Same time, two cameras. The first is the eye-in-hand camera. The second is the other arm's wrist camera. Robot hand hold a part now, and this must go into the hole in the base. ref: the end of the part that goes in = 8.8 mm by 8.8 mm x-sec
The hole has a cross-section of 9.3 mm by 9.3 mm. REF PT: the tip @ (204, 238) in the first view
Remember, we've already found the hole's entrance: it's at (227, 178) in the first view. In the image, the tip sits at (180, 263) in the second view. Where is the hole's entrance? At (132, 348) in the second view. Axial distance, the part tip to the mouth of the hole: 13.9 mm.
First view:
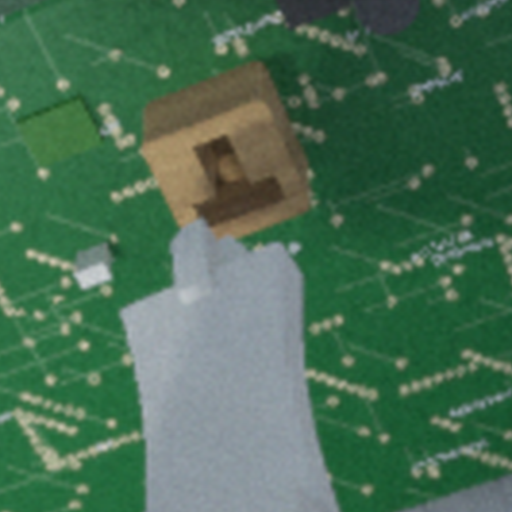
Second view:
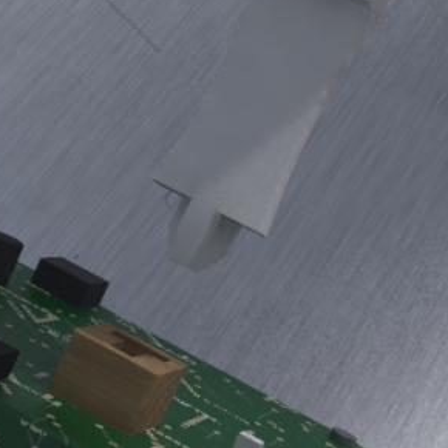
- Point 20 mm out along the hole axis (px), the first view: (229, 279)
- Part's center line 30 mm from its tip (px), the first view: (232, 461)
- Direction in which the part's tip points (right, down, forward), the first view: [-0.12, -0.74, 0.66]
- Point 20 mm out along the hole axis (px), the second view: (192, 217)
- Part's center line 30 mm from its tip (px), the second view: (283, 63)
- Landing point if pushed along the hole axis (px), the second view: (138, 354)
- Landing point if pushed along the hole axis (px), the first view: (205, 169)
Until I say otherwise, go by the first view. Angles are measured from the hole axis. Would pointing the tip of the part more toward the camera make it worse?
Yes
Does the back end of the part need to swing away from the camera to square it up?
No
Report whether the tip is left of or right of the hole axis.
Left
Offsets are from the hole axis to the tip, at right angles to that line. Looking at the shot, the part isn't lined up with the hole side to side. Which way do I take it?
Right
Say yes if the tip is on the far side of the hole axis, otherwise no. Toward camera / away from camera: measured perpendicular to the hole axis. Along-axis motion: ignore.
No
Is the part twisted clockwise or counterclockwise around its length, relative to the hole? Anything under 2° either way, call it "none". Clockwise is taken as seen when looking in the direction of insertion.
Counterclockwise
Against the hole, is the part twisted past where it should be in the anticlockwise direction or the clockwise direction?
anticlockwise
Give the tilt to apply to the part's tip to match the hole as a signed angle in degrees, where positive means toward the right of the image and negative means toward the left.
+5°
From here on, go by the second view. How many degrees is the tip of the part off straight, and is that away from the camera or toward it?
10°, toward the camera
